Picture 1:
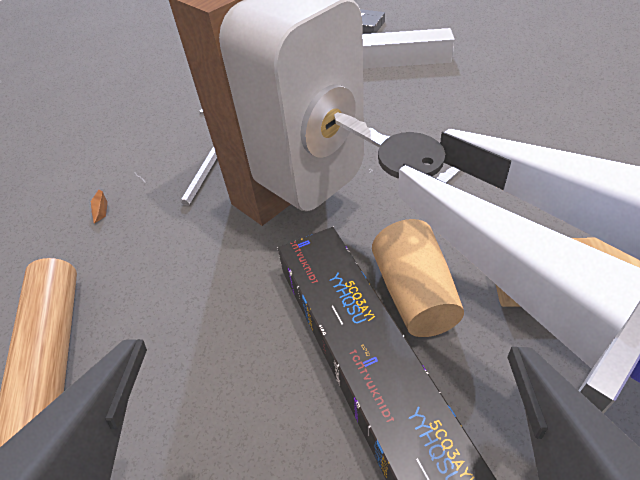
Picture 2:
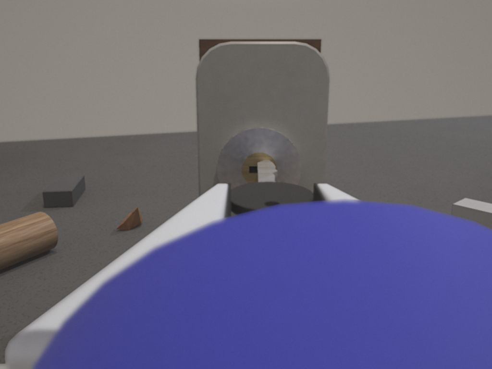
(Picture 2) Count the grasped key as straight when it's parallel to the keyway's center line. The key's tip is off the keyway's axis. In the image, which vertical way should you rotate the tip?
Down
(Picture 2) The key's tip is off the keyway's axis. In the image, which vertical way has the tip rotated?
Up
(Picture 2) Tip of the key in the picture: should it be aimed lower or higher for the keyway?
lower
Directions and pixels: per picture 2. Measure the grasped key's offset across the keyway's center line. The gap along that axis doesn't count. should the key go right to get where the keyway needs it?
no
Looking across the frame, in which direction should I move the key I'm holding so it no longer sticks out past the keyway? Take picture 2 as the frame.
To the left.
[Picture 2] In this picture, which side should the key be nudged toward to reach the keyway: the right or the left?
It should be nudged toward the left.
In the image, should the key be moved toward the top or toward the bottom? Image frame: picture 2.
Bottom
